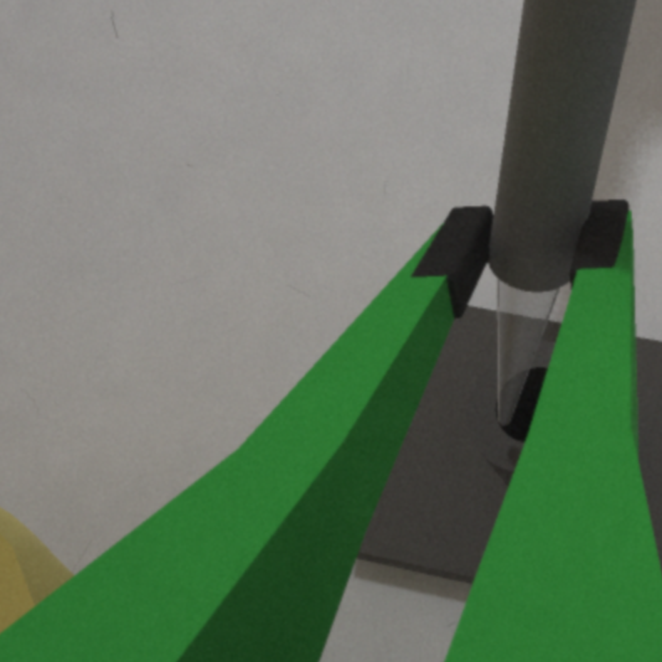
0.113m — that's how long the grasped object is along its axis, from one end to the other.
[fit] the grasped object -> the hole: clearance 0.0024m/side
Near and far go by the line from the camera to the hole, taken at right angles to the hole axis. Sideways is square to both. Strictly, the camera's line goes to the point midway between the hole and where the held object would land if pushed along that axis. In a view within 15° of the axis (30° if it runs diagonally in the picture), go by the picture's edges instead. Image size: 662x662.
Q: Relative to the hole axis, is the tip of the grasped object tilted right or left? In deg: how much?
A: 24 deg left

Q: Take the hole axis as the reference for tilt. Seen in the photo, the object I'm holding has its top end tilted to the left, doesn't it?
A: No

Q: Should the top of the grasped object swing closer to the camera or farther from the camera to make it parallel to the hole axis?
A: Closer

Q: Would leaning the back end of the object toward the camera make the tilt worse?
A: No

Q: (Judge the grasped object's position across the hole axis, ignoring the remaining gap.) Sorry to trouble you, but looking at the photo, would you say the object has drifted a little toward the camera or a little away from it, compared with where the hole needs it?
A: toward

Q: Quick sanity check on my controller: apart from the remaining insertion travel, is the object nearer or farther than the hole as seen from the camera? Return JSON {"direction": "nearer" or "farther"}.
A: {"direction": "nearer"}
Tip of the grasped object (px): [504, 420]
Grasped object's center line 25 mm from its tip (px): [520, 332]
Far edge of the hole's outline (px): [516, 374]
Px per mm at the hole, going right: 5.1
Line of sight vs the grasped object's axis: 38 deg
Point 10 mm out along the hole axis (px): [525, 385]
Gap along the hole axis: 6.6 mm
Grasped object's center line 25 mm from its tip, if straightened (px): [470, 370]
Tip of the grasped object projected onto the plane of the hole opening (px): [511, 431]
